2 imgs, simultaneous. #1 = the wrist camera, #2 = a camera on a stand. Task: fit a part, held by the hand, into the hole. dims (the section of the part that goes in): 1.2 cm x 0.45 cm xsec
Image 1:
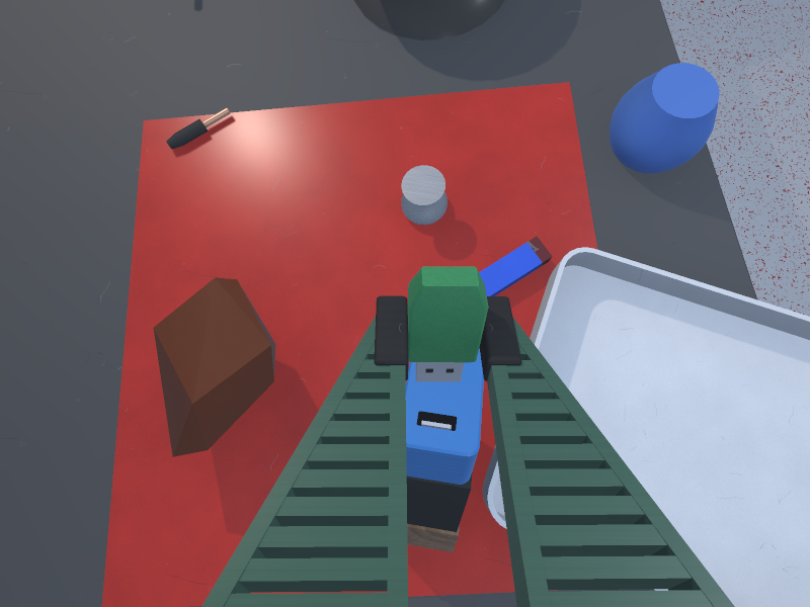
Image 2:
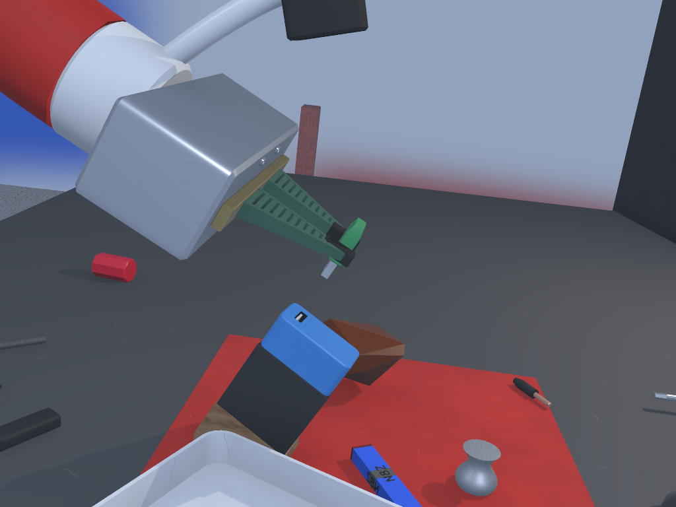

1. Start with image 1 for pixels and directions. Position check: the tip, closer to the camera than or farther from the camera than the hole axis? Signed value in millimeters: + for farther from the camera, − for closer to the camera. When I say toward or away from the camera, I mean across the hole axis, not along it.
-3.1
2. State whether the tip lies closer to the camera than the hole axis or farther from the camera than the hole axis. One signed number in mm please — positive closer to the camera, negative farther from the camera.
3.1
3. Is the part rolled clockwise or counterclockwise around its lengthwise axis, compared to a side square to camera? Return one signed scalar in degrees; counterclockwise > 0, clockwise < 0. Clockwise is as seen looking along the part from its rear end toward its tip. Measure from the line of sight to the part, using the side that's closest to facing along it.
9
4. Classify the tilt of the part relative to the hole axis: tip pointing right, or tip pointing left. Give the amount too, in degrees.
0 degrees
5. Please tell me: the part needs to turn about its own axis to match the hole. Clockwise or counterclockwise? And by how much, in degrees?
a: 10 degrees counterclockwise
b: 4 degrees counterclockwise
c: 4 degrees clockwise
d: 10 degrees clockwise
d
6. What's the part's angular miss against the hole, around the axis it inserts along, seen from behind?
10 degrees counterclockwise
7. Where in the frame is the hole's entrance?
[436, 420]
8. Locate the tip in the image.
[437, 375]
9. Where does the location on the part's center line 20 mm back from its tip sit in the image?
[443, 329]
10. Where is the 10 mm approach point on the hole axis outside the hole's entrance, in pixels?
[439, 405]
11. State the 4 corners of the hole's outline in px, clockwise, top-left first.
[418, 410], [457, 416], [455, 431], [416, 425]
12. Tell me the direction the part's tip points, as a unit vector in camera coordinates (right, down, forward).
[-0.02, 0.65, 0.76]
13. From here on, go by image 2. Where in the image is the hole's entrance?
[301, 316]
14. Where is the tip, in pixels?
[325, 273]
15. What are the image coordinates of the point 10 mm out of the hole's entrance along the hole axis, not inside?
[309, 304]
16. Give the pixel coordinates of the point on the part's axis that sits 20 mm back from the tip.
[343, 247]
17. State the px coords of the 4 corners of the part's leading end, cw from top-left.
[324, 267], [330, 272], [327, 279], [320, 275]
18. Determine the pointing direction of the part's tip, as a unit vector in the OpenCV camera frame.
[-0.54, 0.76, 0.36]
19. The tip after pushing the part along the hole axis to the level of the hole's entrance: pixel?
[297, 312]
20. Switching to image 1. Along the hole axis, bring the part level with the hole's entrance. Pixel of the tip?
[431, 428]
